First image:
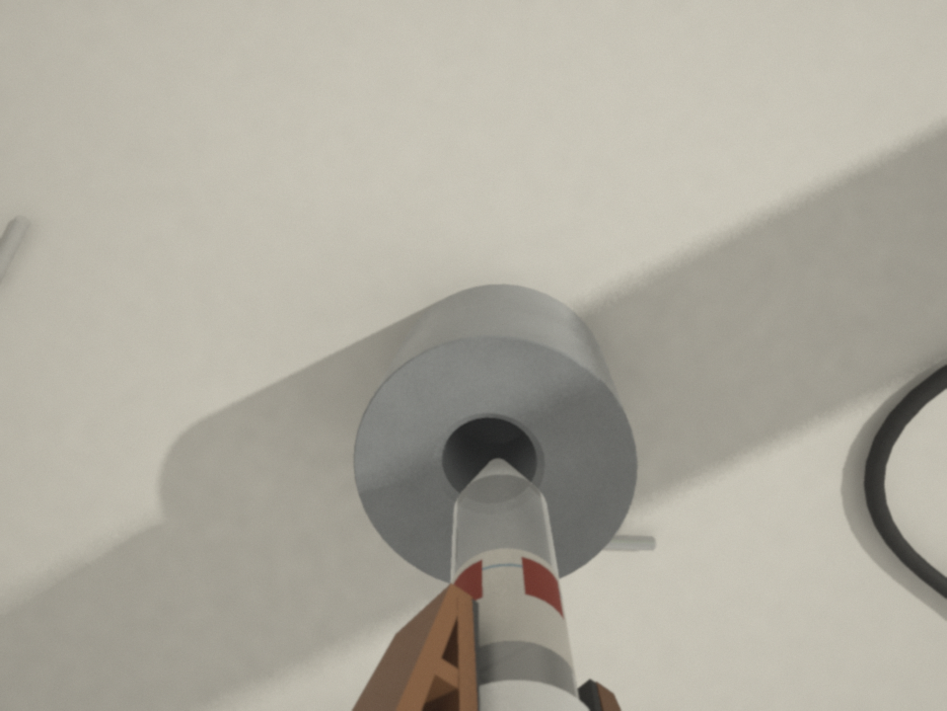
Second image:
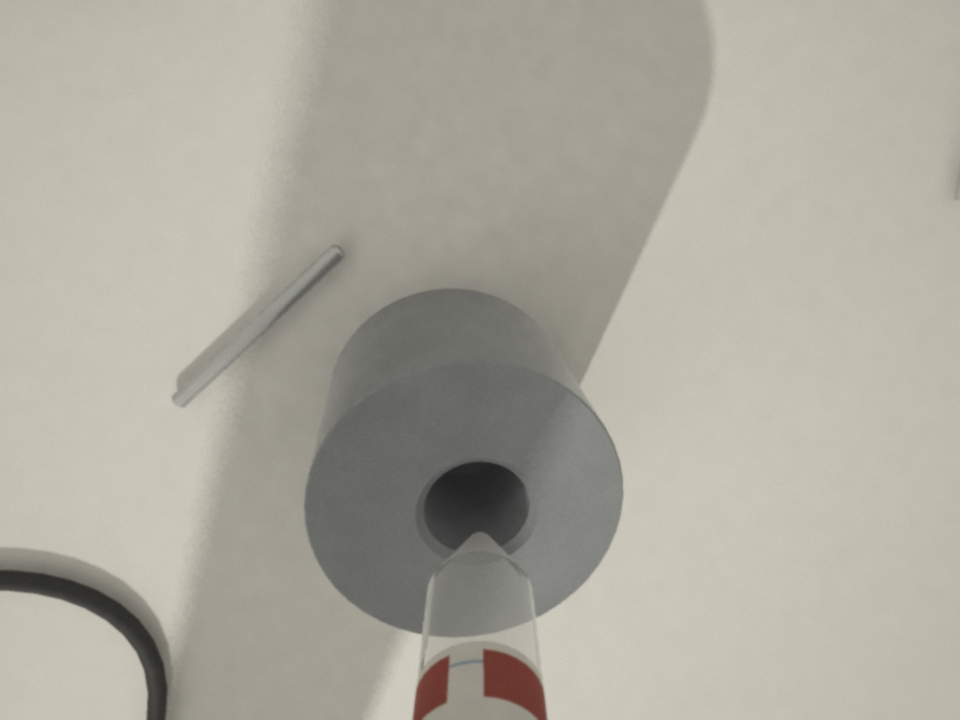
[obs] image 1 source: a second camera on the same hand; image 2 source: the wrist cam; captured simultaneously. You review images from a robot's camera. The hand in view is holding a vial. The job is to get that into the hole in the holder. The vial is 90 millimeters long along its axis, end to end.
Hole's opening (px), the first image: (489, 464)
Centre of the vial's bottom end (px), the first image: (497, 467)
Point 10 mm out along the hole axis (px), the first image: (487, 483)
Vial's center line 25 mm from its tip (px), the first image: (501, 529)
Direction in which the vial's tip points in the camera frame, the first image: [0.00, -0.40, 0.92]
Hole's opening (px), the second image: (477, 513)
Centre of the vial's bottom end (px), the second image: (479, 542)
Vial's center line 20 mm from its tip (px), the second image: (479, 598)
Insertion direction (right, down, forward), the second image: [-0.11, -0.35, 0.93]
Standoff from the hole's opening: 6.4 mm
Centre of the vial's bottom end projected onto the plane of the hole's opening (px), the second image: (476, 526)
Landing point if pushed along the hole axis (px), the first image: (498, 456)

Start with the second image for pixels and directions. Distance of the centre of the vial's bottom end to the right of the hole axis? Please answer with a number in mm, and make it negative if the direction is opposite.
-0.8

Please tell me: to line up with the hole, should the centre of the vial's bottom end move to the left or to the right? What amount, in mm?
0.8 mm right

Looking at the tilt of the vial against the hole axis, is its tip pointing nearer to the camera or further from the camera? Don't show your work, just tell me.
Further

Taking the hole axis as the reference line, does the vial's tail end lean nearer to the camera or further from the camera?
Nearer

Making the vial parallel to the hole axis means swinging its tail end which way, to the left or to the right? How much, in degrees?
6° right

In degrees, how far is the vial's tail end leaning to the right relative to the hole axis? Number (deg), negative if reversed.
-6

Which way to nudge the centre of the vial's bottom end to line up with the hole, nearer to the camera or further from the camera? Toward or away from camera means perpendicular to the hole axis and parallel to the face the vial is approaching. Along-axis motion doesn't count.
Nearer
